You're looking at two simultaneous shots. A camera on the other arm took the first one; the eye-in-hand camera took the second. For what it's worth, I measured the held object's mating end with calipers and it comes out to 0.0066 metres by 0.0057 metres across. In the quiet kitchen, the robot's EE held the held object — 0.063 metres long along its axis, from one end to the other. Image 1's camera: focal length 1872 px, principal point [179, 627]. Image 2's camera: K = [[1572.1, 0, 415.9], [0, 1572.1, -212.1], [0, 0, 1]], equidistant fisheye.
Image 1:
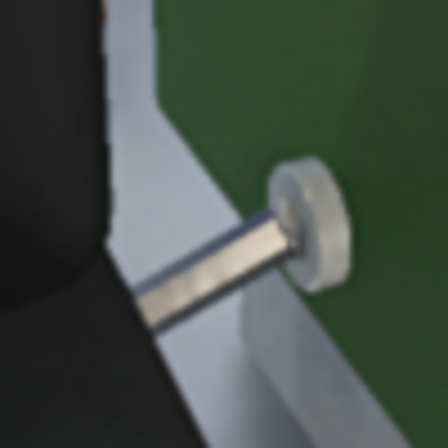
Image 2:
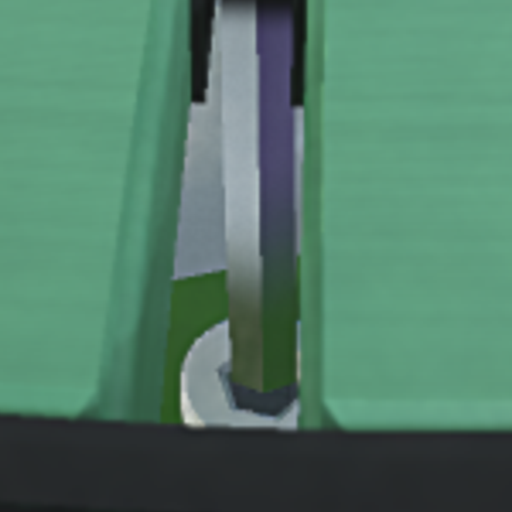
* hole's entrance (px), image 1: [293, 228]
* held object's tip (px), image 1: [283, 231]
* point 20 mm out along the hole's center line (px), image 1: [132, 271]
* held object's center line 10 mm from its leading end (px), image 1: [208, 275]
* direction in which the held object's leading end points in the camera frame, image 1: [0.87, -0.49, -0.10]
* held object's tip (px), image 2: [264, 373]
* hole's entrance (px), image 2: [264, 380]
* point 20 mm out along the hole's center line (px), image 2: [272, 253]
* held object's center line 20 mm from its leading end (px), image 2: [260, 179]
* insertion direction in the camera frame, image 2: [-0.11, 0.78, 0.61]
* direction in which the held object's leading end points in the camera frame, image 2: [-0.03, 0.96, 0.26]
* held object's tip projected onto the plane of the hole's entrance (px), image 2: [264, 380]
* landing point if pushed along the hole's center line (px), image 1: [293, 228]
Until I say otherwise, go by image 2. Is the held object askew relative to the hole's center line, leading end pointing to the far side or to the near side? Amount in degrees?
23° to the near side
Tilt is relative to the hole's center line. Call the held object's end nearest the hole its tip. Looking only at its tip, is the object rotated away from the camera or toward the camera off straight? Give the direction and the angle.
Toward the camera, 23°
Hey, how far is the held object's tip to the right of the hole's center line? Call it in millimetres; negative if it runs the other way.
0
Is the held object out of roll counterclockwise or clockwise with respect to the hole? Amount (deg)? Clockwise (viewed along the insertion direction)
18° clockwise
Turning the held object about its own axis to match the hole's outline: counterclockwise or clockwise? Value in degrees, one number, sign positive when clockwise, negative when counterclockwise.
-18
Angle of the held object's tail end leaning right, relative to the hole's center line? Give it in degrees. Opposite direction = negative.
-4
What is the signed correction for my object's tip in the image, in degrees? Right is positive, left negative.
-4°
